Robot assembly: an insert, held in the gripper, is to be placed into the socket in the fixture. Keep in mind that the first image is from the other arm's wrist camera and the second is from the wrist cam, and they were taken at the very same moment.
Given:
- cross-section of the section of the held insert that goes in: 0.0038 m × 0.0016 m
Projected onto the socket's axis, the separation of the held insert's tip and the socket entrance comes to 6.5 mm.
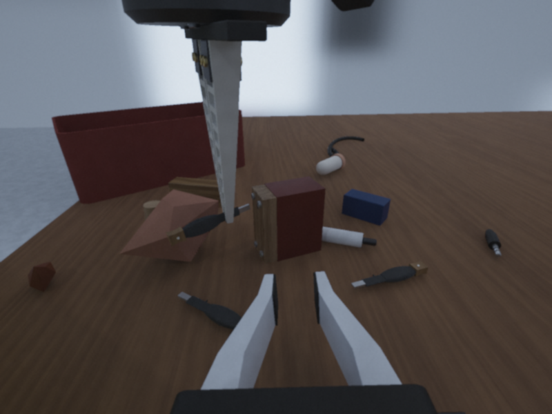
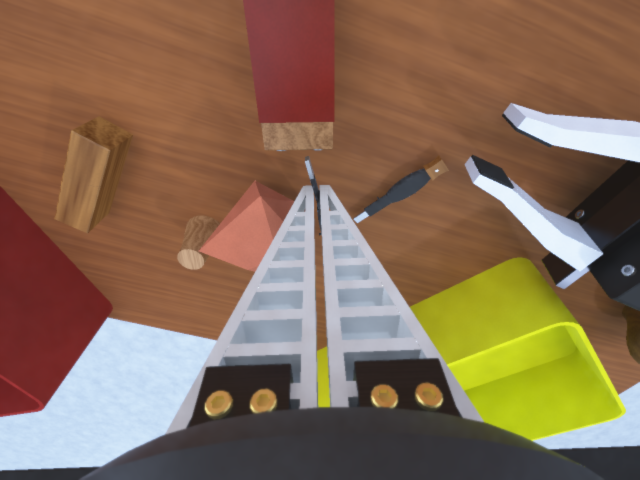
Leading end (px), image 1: (249, 206)
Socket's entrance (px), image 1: (257, 205)
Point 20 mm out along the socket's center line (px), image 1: (230, 211)
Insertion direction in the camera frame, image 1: [0.93, -0.18, 0.32]
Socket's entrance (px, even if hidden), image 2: (302, 140)
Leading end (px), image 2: (306, 158)
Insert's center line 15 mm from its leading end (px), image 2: (315, 189)
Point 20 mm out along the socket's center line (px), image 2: (305, 187)
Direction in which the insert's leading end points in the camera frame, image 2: [-0.22, -0.72, -0.66]
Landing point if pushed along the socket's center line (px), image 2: (306, 142)
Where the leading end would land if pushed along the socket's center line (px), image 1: (258, 204)
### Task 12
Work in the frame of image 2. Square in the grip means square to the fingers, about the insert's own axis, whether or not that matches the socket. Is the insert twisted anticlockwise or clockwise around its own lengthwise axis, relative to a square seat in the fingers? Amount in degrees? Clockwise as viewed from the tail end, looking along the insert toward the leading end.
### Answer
Hard to tell from this view: probably between 40° clockwise and 9° anticlockwise. A closer look or another angle would help.
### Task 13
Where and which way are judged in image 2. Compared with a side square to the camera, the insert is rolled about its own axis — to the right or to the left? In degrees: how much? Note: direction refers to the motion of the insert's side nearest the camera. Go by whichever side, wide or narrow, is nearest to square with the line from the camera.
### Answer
Hard to tell from this view: somewhere between 41° left and 8° right. A closer look or another angle would help.
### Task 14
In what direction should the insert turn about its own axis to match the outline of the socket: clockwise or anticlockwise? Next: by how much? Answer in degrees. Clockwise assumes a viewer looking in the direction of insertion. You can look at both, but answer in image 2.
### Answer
Hard to tell from this view: probably between 41° clockwise and 8° anticlockwise. A closer look or another angle would help.
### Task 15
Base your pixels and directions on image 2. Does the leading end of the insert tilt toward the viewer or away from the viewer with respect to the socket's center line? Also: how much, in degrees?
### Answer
6° toward
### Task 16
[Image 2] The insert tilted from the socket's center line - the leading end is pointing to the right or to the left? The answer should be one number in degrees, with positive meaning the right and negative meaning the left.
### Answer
-12
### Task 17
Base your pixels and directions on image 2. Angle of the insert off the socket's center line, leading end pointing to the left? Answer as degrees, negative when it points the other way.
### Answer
12
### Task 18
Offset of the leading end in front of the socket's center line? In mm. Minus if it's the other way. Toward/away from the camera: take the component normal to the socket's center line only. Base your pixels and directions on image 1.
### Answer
2.0
